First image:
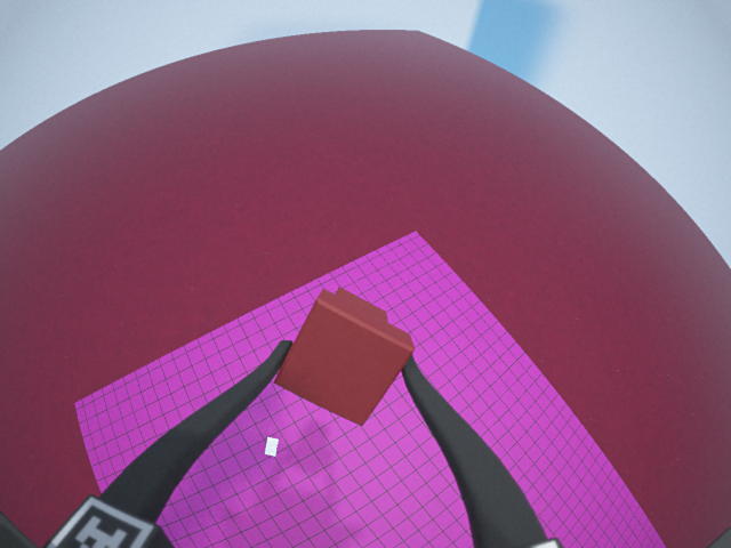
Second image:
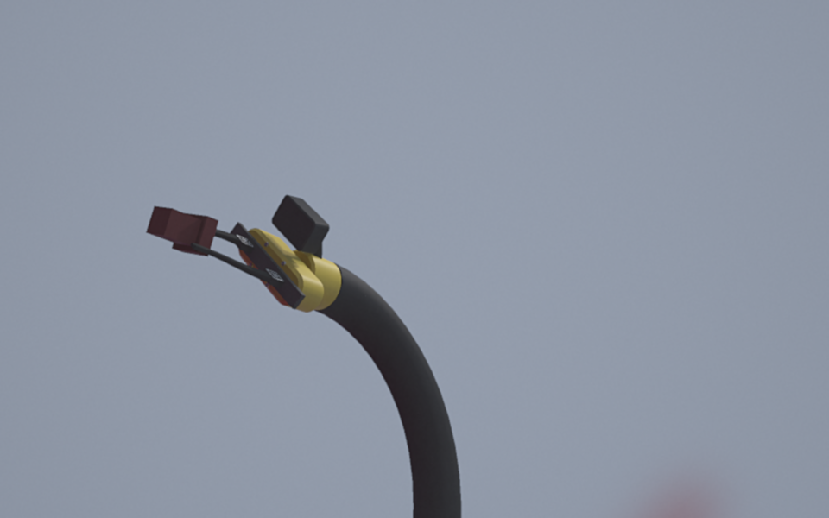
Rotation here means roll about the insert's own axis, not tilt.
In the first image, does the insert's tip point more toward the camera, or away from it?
Away
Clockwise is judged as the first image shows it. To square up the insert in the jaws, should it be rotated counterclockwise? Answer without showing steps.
Yes
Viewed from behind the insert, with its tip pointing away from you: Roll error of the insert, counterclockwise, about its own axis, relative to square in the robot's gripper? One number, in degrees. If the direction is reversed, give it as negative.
-29
